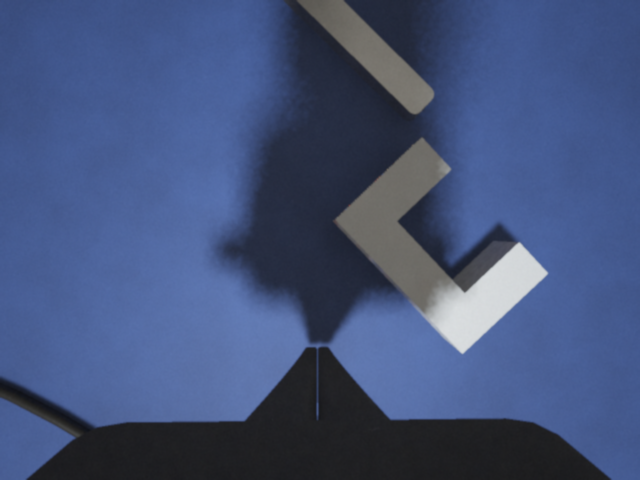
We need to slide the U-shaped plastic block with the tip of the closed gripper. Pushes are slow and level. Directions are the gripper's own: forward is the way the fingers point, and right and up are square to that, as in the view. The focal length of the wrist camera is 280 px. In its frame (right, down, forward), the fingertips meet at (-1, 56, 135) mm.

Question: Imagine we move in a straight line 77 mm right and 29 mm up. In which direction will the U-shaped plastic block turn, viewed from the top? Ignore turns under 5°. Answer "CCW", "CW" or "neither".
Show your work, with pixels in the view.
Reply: The push goes from (317, 356) to (475, 296).
In the view, it goes mostly right.
The center of mass is at (426, 252).
The push's line passes below the center of mass.
Pushing right, below the center of mass, turns it counterclockwise.
Answer: CCW
